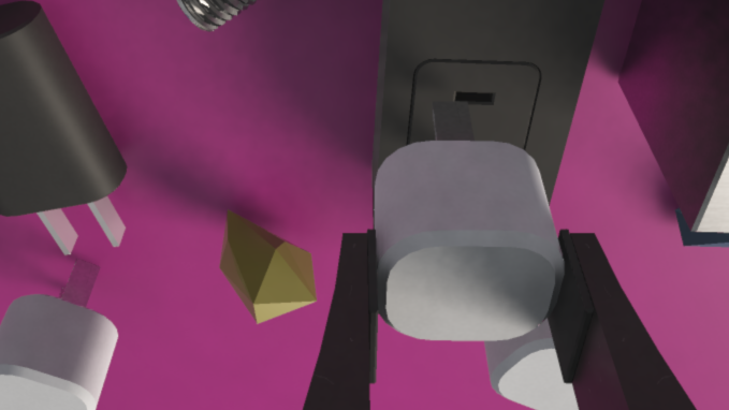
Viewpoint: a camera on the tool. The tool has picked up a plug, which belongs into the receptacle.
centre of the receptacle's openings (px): [469, 126]
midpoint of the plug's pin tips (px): [446, 131]
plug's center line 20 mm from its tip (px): [456, 203]
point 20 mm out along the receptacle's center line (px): [482, 195]
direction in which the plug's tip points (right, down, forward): [0.01, -0.64, 0.77]
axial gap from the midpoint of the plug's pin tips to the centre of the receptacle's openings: 0.002 m
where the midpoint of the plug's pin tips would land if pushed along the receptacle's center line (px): [445, 125]
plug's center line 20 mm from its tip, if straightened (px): [457, 202]
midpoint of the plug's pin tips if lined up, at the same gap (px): [470, 133]
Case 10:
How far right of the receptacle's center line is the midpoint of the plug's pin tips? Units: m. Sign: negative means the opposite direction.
-0.004
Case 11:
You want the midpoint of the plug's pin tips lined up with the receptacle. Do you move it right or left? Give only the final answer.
right
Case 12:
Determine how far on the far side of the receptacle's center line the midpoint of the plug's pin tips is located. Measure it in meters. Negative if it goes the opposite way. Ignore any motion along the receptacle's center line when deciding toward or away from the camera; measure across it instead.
-0.001
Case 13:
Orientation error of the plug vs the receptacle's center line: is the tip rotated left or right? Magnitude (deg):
0°
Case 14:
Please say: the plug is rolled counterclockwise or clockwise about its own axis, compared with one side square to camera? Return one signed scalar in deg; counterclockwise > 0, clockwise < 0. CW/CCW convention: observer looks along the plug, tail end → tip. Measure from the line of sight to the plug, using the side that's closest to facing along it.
-11
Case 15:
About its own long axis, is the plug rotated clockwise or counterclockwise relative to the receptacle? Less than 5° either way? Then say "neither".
neither
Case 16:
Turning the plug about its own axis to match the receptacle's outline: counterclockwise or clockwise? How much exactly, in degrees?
clockwise, 2°
